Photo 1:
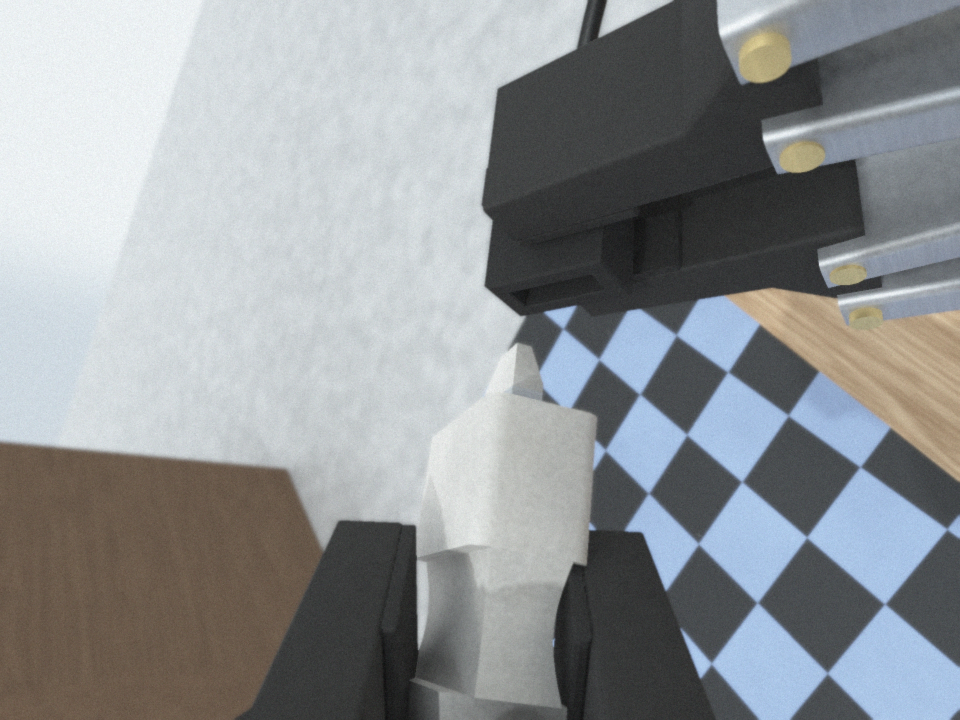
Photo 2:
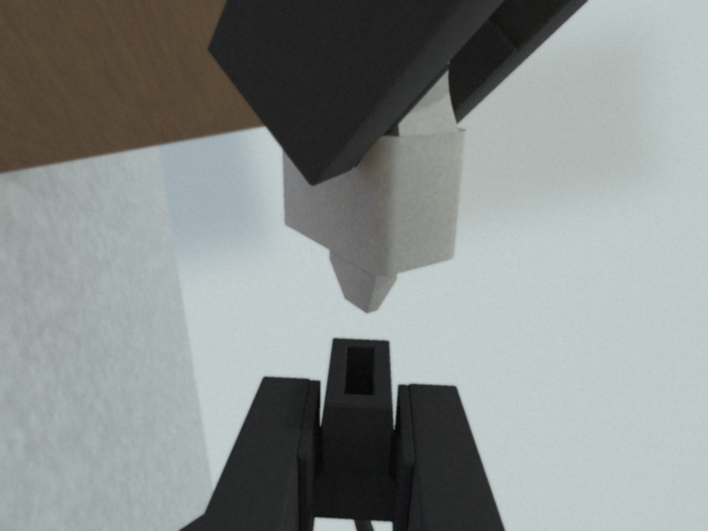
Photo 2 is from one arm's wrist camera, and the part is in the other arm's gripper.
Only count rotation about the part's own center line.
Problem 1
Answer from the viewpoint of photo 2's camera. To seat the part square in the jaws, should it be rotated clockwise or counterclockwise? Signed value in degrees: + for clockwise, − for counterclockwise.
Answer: -20
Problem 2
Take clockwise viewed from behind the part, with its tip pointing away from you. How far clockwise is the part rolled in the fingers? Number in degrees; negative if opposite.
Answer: 20
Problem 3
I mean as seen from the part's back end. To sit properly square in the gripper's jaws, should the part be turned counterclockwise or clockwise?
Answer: counterclockwise
